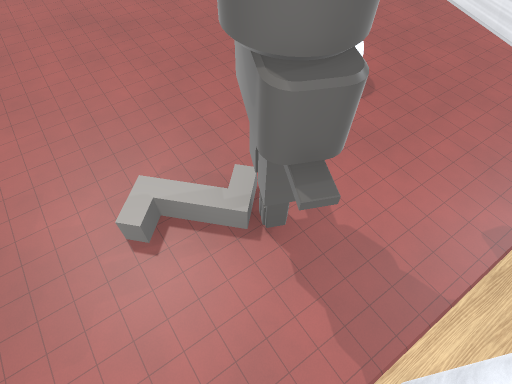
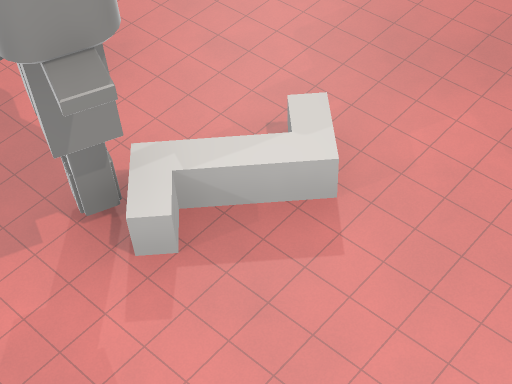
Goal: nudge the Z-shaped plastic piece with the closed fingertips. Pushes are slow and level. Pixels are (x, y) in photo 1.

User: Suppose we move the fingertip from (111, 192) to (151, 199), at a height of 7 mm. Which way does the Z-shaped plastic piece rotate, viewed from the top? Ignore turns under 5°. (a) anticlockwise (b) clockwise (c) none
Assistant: c
